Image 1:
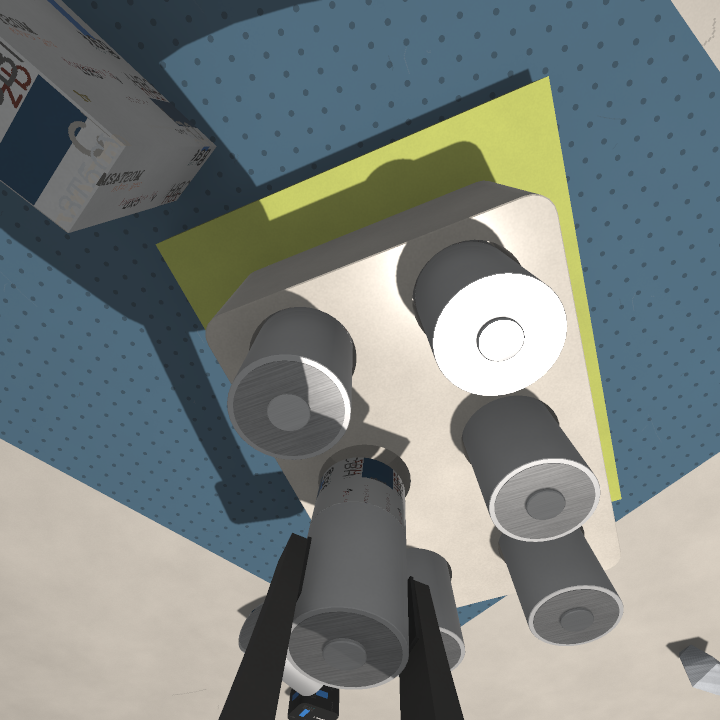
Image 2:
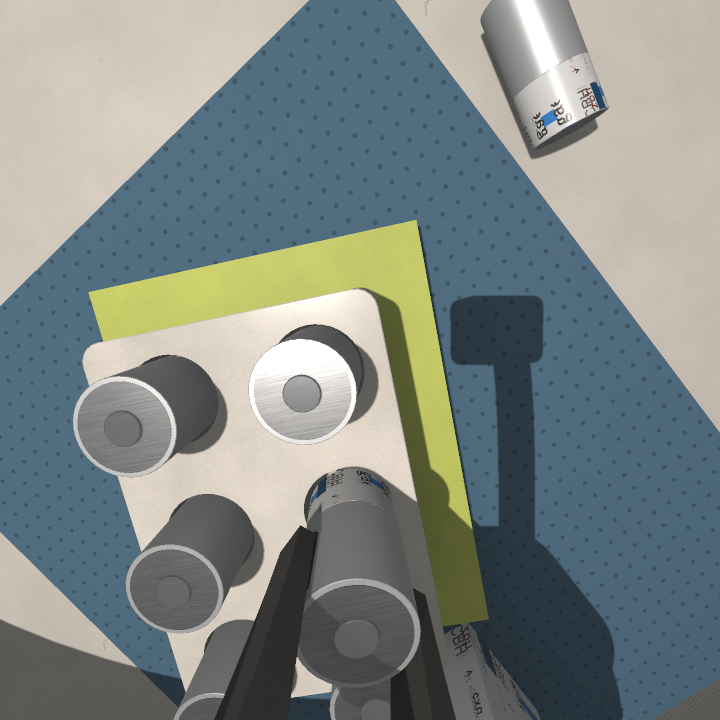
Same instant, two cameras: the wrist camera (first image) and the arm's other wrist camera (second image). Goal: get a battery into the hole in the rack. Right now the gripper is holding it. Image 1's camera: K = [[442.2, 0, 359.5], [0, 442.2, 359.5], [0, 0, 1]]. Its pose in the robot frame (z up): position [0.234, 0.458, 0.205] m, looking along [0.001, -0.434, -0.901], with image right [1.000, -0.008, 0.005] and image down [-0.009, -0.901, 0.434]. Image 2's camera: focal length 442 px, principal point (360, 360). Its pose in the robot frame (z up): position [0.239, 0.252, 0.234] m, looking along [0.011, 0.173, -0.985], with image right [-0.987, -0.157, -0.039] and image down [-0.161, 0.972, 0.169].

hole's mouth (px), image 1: (364, 482)
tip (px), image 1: (361, 492)
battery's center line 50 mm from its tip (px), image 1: (349, 612)
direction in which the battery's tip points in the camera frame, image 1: [0.08, -0.40, 0.91]
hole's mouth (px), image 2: (348, 510)
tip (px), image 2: (352, 507)
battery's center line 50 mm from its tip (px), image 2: (355, 603)
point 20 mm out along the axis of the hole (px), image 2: (345, 539)
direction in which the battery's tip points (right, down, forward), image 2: [-0.04, -0.21, 0.98]
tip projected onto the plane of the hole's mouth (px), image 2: (352, 504)
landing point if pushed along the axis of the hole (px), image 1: (361, 488)
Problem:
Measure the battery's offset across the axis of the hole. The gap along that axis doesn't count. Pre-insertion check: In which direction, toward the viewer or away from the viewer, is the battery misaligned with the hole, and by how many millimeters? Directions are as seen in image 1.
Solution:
Away from the viewer, 3 mm
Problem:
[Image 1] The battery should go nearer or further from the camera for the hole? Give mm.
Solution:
Nearer, 3 mm.
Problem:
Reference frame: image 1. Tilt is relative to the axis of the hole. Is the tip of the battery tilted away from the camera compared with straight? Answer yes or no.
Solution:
yes
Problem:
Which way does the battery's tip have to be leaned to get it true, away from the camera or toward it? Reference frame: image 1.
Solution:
Toward
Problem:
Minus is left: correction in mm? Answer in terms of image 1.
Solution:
1 mm
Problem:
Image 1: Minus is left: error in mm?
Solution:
-1 mm
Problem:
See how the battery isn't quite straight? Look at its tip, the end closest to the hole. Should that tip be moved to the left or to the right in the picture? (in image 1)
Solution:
Left
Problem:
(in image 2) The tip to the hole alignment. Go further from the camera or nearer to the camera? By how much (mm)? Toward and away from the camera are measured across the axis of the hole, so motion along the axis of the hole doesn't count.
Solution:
further, 3 mm
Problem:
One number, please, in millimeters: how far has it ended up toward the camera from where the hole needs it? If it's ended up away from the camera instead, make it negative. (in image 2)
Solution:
+3 mm
